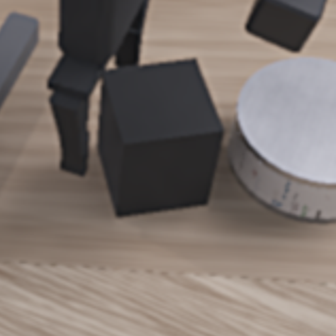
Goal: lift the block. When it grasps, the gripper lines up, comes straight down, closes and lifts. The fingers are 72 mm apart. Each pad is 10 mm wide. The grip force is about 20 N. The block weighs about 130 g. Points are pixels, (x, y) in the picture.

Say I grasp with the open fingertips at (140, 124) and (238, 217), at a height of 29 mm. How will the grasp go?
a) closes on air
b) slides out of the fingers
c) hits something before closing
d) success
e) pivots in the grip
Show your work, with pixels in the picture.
Way in: a finger hits the block at (129, 82).
Answer: c
